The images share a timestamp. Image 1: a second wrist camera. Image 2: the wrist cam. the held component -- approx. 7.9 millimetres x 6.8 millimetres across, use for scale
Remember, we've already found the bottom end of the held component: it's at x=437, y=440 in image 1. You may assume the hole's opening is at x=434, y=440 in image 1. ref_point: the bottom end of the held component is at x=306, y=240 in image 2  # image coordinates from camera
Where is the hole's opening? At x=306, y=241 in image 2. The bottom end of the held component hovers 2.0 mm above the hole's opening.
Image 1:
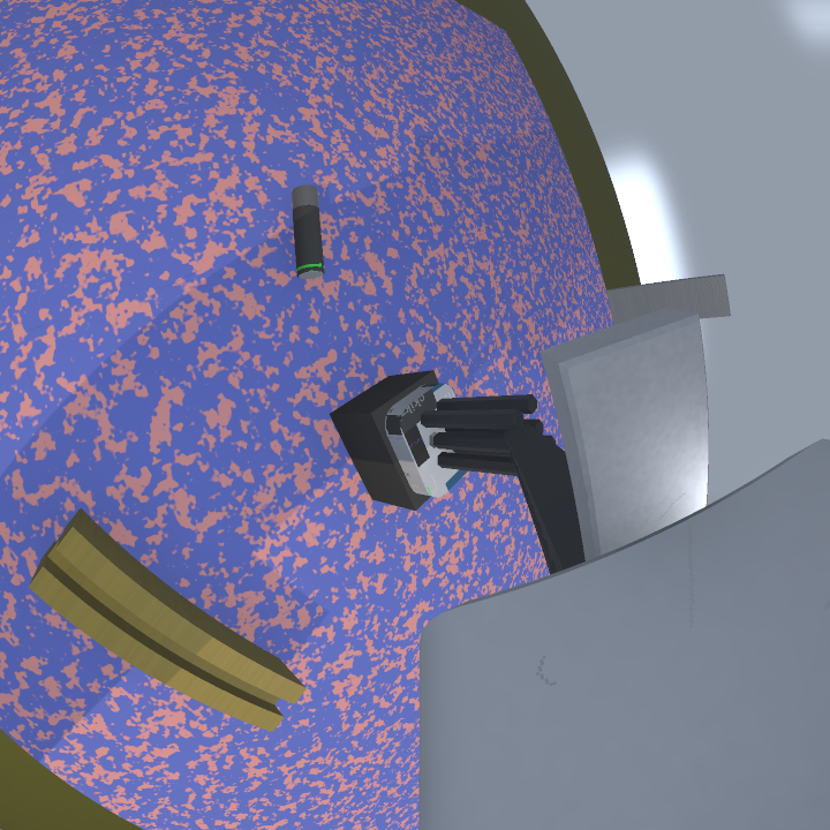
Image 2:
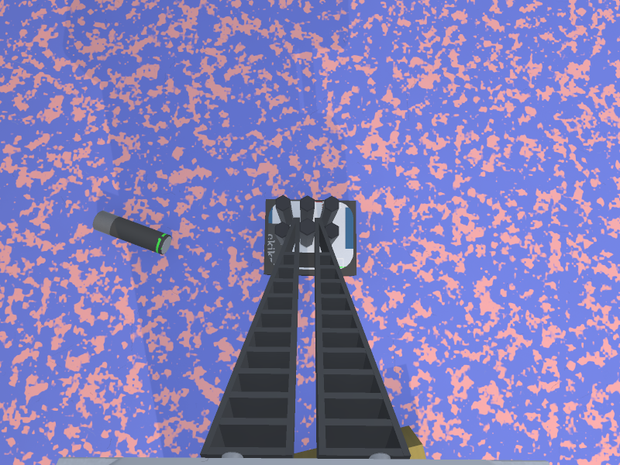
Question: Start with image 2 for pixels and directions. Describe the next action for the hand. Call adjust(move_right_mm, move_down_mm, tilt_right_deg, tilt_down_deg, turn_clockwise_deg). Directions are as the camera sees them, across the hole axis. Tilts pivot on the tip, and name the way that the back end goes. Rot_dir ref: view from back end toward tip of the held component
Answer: adjust(-0.1, 0.0, 0, 0, 0)
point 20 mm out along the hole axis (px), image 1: x=467, y=441
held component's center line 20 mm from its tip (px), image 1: x=470, y=442
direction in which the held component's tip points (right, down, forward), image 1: [-0.68, 0.00, 0.73]
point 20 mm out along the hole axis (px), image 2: x=306, y=237
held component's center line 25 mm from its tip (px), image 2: x=306, y=235
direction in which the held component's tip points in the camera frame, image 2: [-0.02, 0.12, 0.99]
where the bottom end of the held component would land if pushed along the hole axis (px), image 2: x=306, y=241
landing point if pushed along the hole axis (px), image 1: x=434, y=440
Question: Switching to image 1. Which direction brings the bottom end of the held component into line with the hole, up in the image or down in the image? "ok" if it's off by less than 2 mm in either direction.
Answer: ok
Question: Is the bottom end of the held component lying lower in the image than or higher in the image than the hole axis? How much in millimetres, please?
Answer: 0 mm
